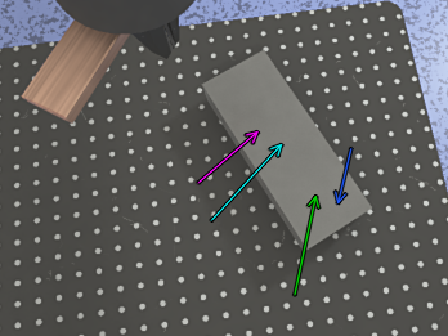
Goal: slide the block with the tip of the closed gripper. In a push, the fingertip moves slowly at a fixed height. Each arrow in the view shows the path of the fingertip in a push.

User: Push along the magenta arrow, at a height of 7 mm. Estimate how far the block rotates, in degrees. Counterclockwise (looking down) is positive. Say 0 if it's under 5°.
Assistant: -22
